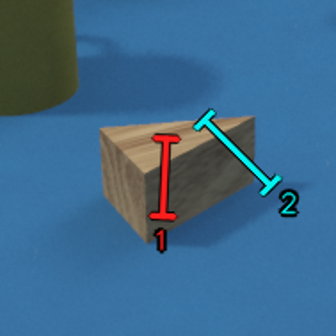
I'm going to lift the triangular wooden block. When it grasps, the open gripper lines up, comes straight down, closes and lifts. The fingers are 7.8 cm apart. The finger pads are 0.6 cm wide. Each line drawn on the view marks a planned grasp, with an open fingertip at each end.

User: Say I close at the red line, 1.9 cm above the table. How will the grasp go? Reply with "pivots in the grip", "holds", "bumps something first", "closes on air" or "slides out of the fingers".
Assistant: holds
